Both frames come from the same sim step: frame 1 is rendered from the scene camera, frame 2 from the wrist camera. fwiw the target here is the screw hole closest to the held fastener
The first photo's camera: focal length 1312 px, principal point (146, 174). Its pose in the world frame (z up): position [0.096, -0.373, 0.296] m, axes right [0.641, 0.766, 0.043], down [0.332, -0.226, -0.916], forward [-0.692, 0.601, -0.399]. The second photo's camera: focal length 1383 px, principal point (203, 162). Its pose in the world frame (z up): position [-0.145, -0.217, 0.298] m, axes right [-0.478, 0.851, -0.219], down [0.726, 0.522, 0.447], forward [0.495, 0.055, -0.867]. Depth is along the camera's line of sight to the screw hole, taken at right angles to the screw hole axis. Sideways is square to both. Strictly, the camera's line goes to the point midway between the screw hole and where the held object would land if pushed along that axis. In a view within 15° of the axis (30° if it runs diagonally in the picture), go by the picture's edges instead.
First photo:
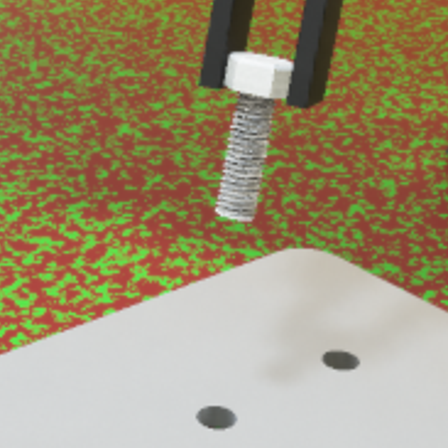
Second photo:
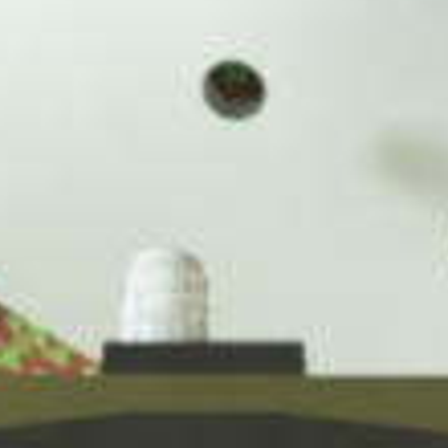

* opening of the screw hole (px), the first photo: (216, 417)
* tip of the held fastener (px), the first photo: (235, 214)
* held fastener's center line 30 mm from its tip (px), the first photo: (263, 64)
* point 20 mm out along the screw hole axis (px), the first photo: (223, 333)
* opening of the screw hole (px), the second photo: (233, 90)
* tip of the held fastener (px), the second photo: (167, 278)
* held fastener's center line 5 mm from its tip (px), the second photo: (166, 308)
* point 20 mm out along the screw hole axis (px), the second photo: (198, 161)
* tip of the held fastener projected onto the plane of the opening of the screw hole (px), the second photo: (254, 91)
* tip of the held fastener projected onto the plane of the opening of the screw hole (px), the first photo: (220, 410)
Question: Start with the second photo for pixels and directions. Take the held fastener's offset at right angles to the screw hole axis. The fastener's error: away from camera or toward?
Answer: Toward the camera.
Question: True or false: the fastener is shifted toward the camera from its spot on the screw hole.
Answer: True
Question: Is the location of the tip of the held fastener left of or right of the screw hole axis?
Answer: right
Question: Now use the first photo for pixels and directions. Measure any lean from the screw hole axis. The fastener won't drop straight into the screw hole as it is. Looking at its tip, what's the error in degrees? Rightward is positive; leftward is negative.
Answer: -6°
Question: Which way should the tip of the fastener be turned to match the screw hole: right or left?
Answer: Right
